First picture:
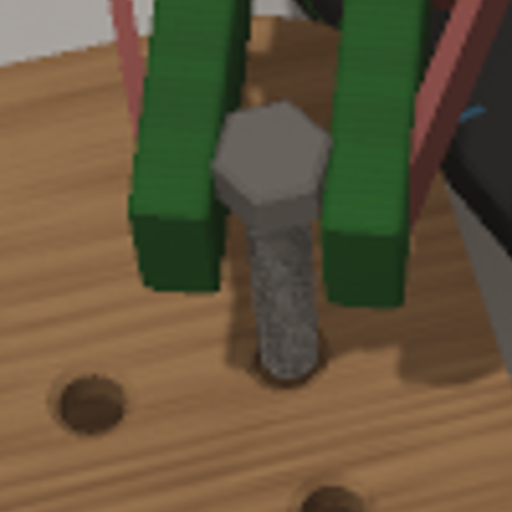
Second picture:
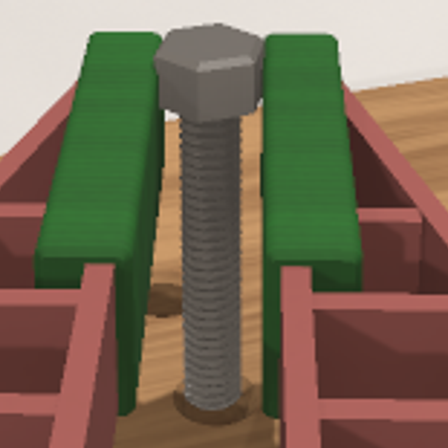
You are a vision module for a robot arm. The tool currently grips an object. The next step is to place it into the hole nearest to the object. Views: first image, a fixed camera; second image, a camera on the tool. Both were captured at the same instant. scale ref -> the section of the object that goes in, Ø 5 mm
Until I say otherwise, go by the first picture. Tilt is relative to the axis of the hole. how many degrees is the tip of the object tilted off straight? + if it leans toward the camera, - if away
-4.2°
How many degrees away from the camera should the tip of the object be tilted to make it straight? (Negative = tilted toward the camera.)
-4.2°
